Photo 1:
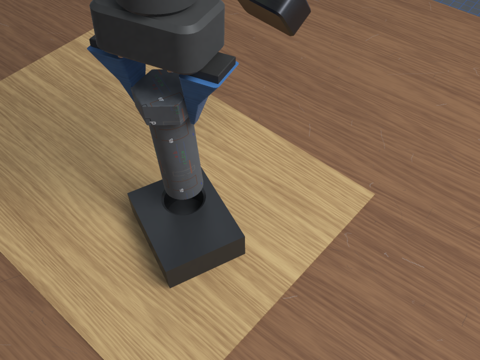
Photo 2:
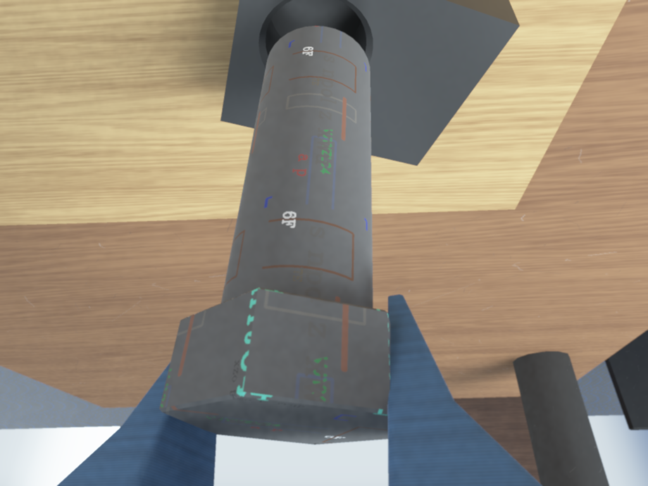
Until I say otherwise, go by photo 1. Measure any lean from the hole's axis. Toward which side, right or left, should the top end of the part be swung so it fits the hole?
right
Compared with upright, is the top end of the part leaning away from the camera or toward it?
away
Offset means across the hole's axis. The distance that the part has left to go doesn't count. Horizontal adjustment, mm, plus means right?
-2 mm
